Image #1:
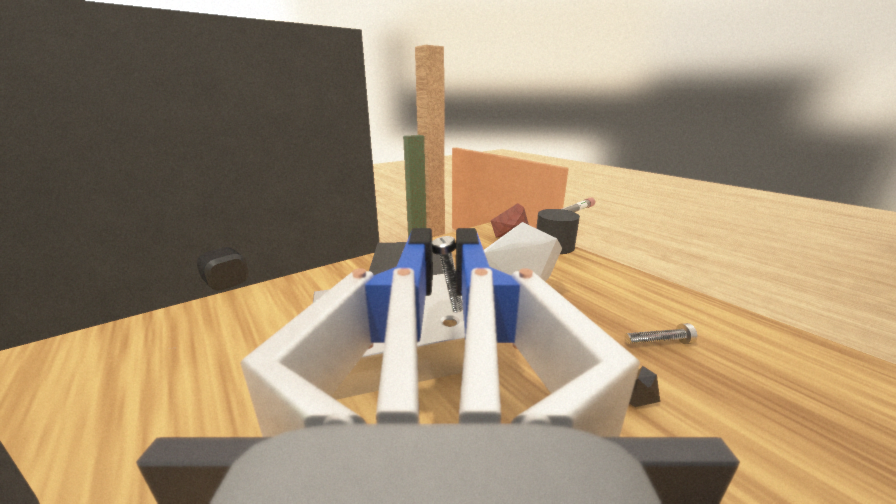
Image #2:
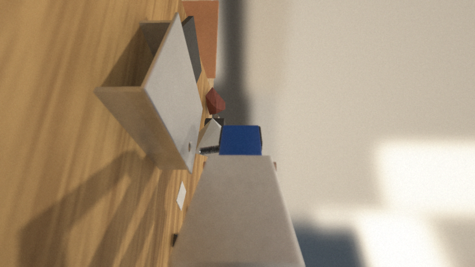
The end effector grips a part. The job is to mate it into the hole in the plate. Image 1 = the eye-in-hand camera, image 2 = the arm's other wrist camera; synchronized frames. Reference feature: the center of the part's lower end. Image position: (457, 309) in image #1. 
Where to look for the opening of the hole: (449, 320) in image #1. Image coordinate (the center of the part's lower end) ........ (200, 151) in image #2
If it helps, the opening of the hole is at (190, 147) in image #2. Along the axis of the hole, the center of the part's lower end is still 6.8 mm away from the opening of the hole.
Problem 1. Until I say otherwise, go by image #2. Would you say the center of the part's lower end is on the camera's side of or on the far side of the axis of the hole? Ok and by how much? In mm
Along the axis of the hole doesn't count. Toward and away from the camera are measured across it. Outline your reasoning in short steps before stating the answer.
Image #2: leading end at (200, 151), hole at (190, 147)
Image #1: leading end at (457, 309), hole at (449, 320)
Let g be the gap along the axis, d the offset away from image #2's camera, and s the offset downward in image #2
s ≈ 3.0 mm
In image #2 it looks 7.3 mm out along the axis: 0.96 g + 0.27 d = 7.3
In image #1 it looks 4.1 mm across the axis (right is positive): 0.68 d + 0.74 s = 4.1
Solving: g = 6.8 mm, d = 2.8 mm
Answer: far side, 2.8 mm
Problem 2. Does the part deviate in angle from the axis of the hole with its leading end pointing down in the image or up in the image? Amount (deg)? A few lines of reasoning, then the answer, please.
Leading end at (200, 151)
10 mm back along its center line: (213, 149)
If it were straight, that would be at (214, 151)
The difference has a component of 1.9 px up in the image
At about 1.37 px/mm, that's 1.9 / 1.37 = 1.4 mm
Its back end leans asin(1.4 / 10) = 8° that way, so its leading end points down in the image
Answer: down, 8°
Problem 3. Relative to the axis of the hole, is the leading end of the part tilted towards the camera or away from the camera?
away
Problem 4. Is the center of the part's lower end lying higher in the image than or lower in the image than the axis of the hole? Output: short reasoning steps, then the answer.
Leading end at (200, 151), hole at (190, 147)
Gap along the axis ≈ 6.8 mm
Pushed straight in, it lands at (191, 151)
Its miss has a component of 4.1 px down in the image
Scale that way ≈ 1.37 px/mm
Offset = 4.1 / 1.37 = 3.0 mm
Answer: lower
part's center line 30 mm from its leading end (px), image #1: (446, 256)
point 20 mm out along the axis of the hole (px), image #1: (449, 286)
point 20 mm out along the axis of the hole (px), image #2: (217, 147)
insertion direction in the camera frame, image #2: [-1.00, 0.00, 0.03]
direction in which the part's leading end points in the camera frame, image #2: [-0.98, 0.15, 0.15]
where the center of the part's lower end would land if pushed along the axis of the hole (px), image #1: (457, 321)
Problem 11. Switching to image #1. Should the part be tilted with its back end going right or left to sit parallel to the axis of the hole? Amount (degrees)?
right, 11°
